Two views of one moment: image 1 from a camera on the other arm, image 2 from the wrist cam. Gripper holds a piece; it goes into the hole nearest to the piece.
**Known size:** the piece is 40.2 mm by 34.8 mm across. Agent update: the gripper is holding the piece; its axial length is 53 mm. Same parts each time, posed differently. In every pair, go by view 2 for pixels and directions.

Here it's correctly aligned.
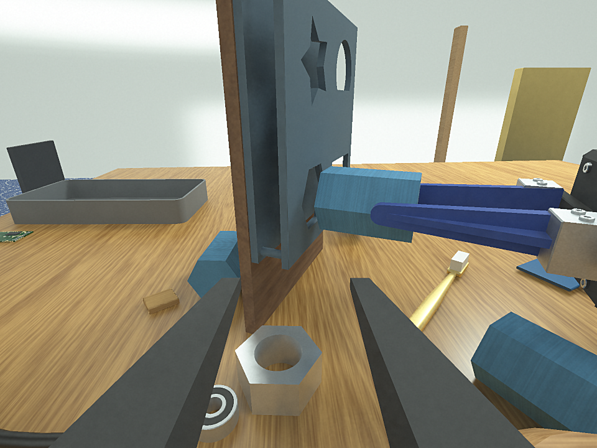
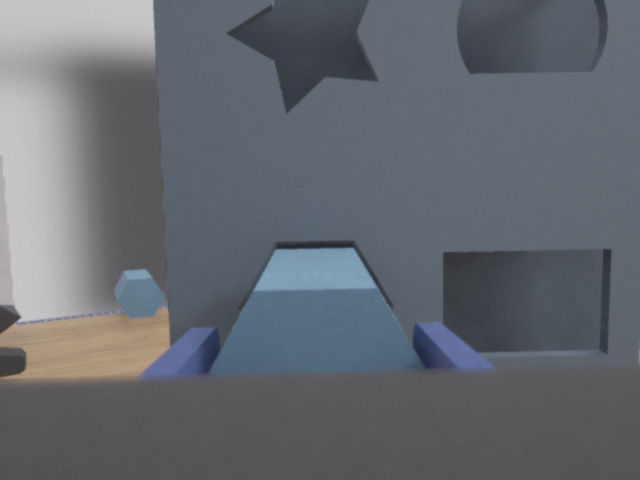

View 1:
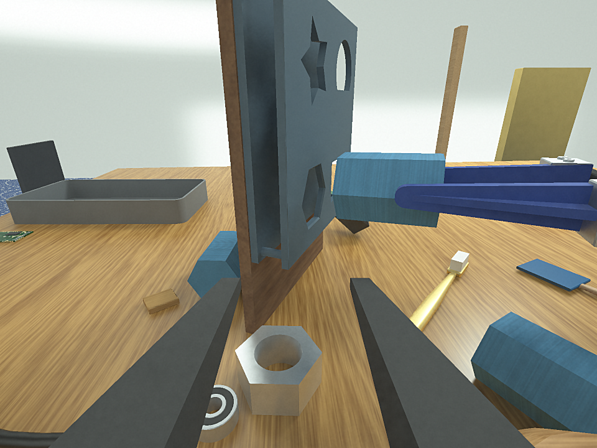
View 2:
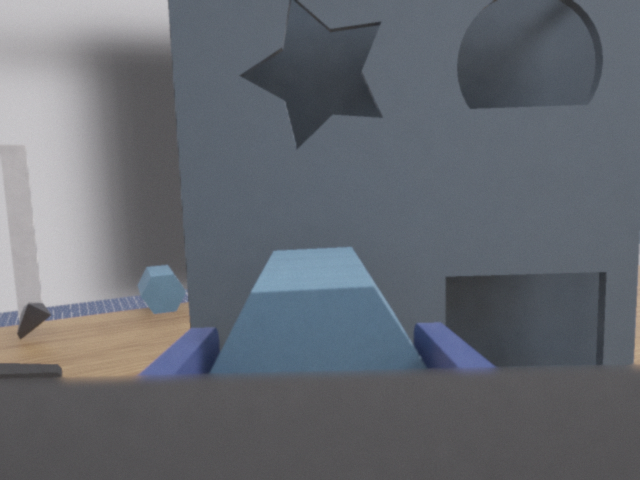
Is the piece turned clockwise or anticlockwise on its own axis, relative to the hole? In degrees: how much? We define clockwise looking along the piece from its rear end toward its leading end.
anticlockwise, 1°

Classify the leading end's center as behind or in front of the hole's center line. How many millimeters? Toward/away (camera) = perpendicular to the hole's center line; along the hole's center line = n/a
in front, 9 mm

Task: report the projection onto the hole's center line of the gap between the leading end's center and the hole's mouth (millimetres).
17 mm

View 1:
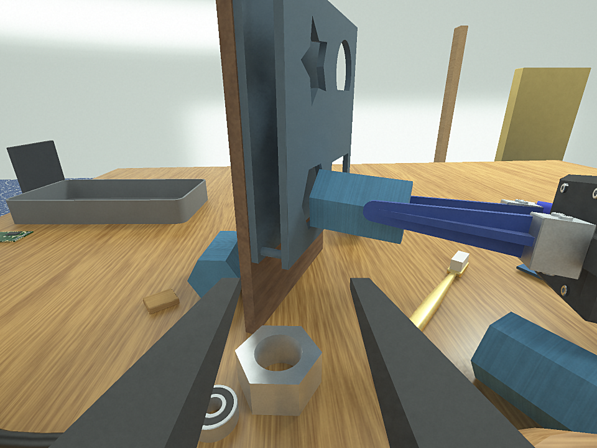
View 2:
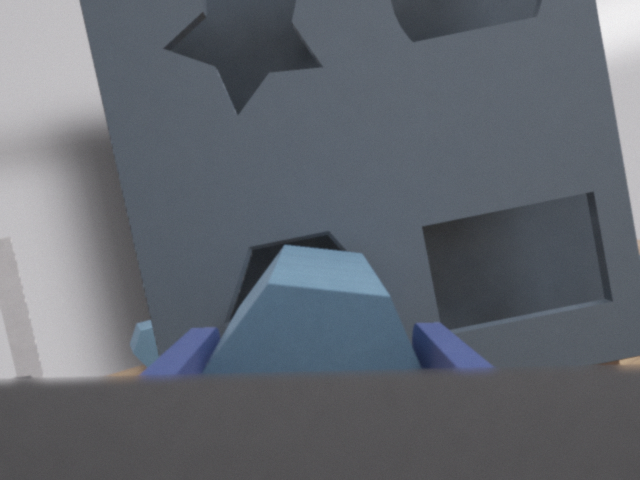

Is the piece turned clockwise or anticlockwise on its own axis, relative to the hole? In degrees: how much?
clockwise, 18°

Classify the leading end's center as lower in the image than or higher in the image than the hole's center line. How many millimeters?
lower, 2 mm

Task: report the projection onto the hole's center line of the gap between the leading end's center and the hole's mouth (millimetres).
2 mm

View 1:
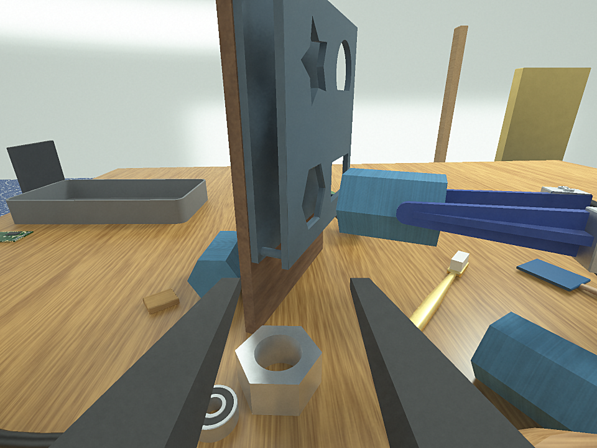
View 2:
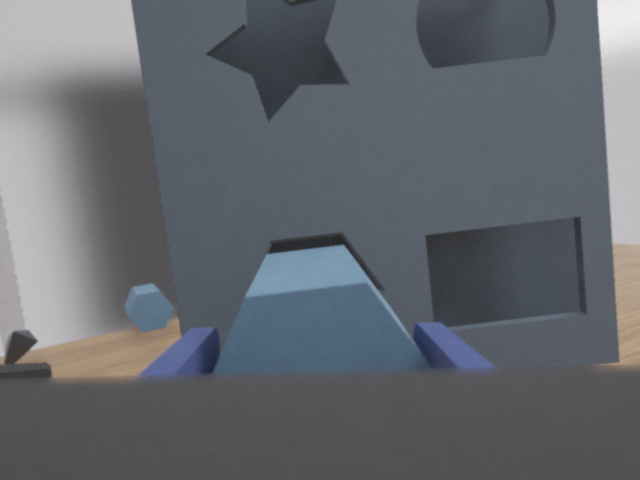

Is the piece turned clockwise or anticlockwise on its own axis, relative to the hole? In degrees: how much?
0°

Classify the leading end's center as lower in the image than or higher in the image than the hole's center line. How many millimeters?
0 mm

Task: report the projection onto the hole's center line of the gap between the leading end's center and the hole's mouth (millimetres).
19 mm
